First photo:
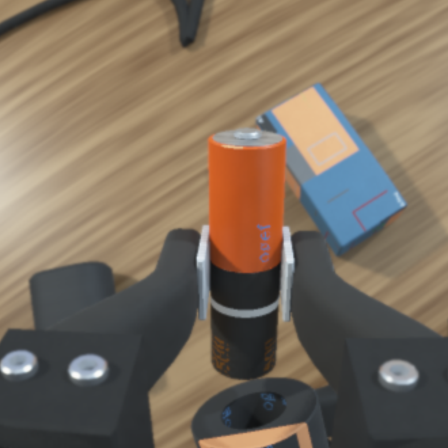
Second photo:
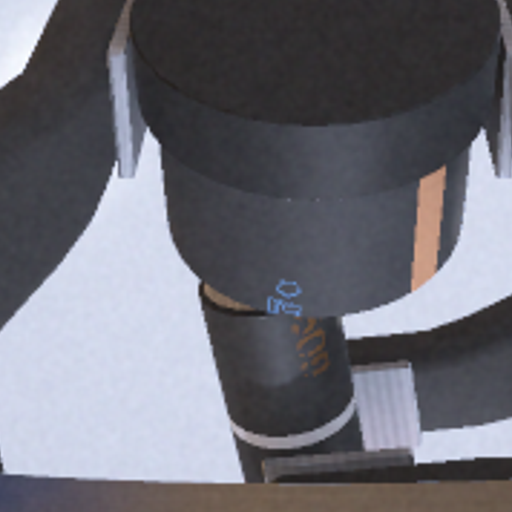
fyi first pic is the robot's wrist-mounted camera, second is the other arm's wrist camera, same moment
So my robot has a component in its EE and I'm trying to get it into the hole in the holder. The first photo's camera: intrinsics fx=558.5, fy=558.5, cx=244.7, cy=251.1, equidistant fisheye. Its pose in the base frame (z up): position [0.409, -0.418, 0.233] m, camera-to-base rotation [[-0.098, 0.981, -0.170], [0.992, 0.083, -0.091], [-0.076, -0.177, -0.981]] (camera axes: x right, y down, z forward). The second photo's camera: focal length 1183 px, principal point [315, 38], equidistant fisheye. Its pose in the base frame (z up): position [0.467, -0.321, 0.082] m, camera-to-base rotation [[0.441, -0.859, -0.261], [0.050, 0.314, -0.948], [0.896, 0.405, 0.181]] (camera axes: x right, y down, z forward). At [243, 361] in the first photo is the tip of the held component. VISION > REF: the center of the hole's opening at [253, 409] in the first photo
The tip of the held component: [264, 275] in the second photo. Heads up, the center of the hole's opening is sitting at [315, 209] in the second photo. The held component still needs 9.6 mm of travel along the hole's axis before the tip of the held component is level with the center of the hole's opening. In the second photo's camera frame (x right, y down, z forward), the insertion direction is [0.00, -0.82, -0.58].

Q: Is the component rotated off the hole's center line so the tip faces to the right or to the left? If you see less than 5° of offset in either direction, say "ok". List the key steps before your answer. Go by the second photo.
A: Tip at [264, 275]
20 mm back along its center line: [295, 423]
If it were straight, that would be at [269, 392]
The difference has a component of 25.5 px to the right
At about 8.8 px/mm, that's 25.5 / 8.8 = 2.9 mm
Its tail end leans asin(2.9 / 20) = 8° that way, so its tip points to the left
Answer: Left

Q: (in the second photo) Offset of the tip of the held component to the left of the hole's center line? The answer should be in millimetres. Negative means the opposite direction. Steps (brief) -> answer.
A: Tip at [264, 275], hole at [315, 209]
Gap along the axis ≈ 9.6 mm
Pushed straight in, it lands at [261, 208]
Its miss has a component of 53.4 px to the left
Scale that way ≈ 10.2 px/mm
Offset = 53.4 / 10.2 = 5.2 mm
Answer: +5.2

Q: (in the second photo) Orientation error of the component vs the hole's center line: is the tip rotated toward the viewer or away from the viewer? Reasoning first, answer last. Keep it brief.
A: Tip at [264, 275]
20 mm back along its center line: [295, 423]
If it were straight, that would be at [269, 392]
The difference has a component of 36.7 px toward the viewer
At about 6.93 px/mm, that's 36.7 / 6.93 = 5.3 mm
Its tail end leans asin(5.3 / 20) = 15° that way, so its tip points away from the viewer
Answer: Away
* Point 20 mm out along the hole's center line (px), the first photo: [230, 329]
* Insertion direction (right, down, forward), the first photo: [0.24, 0.94, 0.26]
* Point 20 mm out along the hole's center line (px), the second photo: [315, 340]
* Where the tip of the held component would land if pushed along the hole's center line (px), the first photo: [253, 397]

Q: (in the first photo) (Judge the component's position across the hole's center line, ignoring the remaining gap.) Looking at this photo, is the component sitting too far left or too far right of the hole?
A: It's sitting too far right.

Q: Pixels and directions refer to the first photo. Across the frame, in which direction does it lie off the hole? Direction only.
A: right
